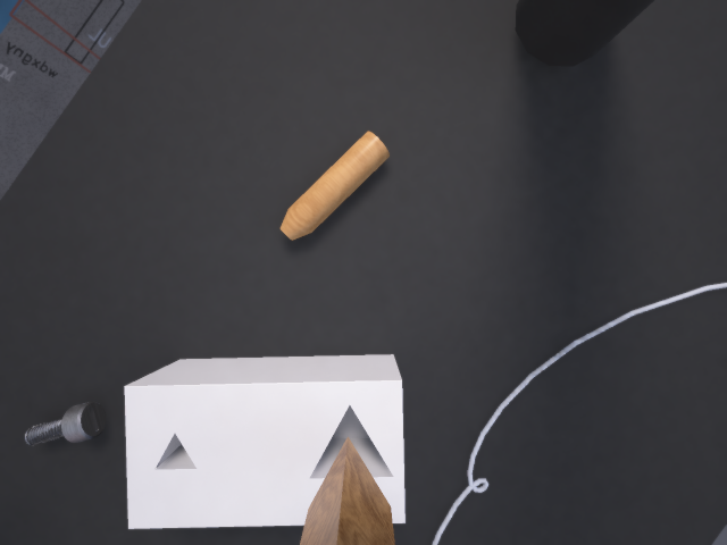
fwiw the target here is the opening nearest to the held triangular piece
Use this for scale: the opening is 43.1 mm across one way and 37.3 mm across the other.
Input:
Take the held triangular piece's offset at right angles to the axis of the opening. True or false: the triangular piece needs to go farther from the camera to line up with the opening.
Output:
False
